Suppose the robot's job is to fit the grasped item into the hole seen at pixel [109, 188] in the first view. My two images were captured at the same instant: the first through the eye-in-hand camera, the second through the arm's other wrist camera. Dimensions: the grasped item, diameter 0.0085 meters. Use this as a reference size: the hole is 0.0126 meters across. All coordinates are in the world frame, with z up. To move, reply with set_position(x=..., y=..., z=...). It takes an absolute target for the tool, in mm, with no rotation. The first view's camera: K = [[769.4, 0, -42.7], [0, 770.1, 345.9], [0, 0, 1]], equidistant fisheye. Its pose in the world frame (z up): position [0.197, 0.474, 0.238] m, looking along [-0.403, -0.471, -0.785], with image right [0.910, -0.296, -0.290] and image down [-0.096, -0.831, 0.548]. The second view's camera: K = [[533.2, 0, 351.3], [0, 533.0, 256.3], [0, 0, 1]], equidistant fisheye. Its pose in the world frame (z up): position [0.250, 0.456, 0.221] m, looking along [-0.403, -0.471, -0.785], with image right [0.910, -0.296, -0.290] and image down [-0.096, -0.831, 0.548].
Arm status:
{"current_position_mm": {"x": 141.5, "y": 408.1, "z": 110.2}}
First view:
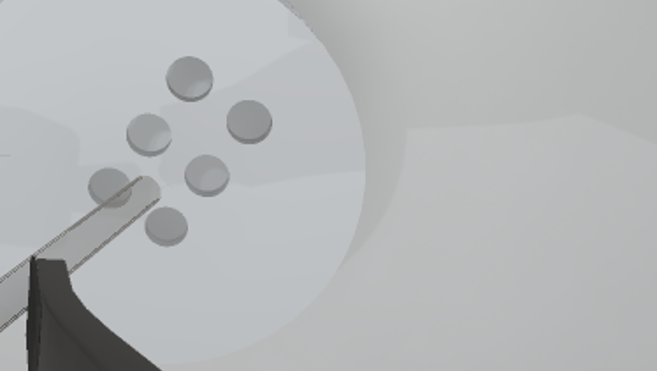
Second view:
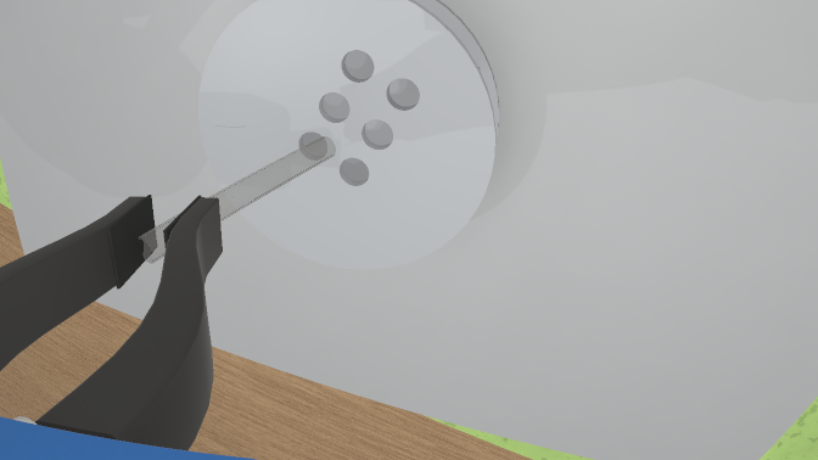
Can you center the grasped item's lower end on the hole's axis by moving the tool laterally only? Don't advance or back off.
set_position(x=129.2, y=405.3, z=110.2)

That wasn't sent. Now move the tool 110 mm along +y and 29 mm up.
set_position(x=141.5, y=518.1, z=139.2)
